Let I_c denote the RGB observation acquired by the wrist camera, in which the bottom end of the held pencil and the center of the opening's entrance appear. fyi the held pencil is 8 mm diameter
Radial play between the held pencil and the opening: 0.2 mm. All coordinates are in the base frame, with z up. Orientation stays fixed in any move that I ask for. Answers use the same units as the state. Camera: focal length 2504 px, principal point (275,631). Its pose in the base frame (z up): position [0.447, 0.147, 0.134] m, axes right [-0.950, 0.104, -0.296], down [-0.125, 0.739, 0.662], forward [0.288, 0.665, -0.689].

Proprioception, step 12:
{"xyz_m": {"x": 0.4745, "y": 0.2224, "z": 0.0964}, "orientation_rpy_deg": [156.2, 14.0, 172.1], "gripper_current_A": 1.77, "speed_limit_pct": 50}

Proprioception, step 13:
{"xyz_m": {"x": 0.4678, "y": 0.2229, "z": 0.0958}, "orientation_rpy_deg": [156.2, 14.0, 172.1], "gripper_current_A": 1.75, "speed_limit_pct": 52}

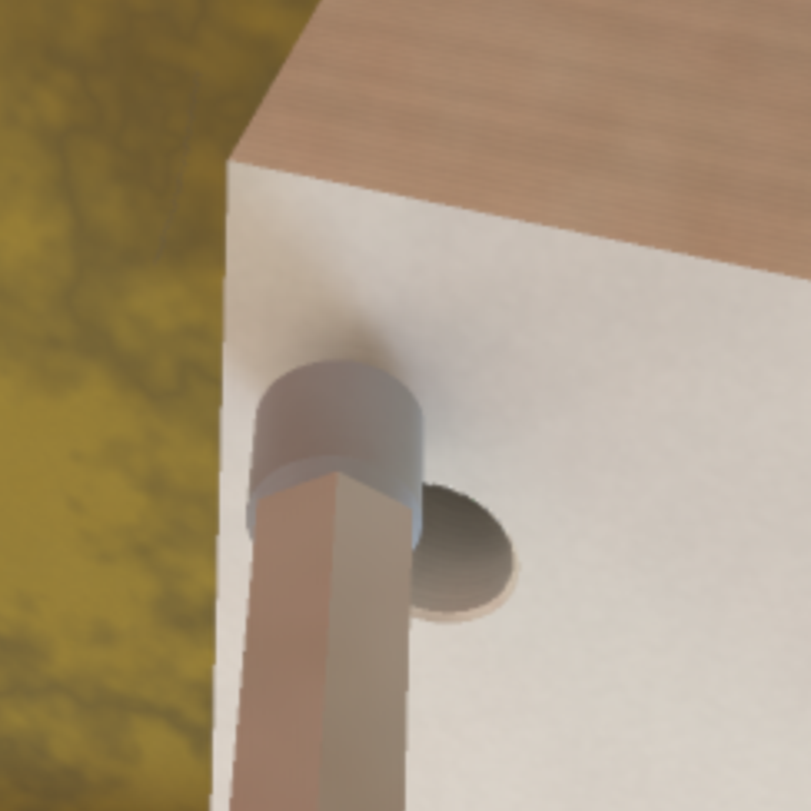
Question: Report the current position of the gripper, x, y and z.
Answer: {"x": 0.4678, "y": 0.2229, "z": 0.0958}
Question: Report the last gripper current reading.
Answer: 1.75 A
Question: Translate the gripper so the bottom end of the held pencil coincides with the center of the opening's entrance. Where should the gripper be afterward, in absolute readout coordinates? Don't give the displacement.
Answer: {"x": 0.4643, "y": 0.2319, "z": 0.0949}
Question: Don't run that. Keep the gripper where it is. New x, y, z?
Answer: {"x": 0.4678, "y": 0.2229, "z": 0.0958}
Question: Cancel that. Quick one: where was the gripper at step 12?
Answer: {"x": 0.4745, "y": 0.2224, "z": 0.0964}
